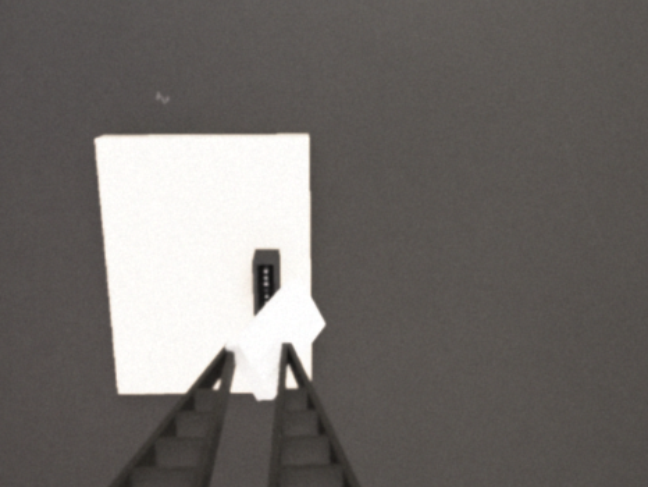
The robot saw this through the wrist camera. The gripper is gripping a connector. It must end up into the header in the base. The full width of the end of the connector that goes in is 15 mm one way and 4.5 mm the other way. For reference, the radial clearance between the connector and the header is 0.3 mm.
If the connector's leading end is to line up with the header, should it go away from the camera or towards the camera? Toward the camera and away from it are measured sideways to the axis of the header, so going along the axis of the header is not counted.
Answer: away
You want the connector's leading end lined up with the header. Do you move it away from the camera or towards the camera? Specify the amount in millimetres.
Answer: away, 6 mm
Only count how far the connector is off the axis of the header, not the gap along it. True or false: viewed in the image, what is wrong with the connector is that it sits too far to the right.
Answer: True
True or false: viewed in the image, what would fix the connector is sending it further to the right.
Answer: False
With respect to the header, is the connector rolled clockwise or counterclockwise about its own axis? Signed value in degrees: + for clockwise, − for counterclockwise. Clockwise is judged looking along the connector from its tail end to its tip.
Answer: -24
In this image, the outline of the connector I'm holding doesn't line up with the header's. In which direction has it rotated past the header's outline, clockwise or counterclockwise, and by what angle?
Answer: Counterclockwise, 24°.
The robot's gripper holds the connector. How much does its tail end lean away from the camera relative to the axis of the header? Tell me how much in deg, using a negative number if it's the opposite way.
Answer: 24
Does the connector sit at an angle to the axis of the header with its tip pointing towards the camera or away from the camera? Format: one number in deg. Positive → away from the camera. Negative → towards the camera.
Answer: -24
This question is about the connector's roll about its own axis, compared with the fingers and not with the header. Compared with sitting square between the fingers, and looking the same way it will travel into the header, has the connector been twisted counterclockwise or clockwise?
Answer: counterclockwise
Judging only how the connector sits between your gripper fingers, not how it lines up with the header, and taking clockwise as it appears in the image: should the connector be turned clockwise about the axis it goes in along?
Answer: Yes
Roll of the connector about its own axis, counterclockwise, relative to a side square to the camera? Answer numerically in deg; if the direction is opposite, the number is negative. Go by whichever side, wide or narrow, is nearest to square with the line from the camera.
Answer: -31
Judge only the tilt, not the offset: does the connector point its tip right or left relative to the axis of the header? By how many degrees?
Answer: right, 26°
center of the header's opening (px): (265,289)
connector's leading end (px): (306,302)
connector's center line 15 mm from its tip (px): (278,337)
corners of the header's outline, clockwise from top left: (256,264), (273,264), (275,313), (258,313)
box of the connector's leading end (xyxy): [287, 277, 325, 325]
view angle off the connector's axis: 49°
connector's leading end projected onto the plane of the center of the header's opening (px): (307,272)
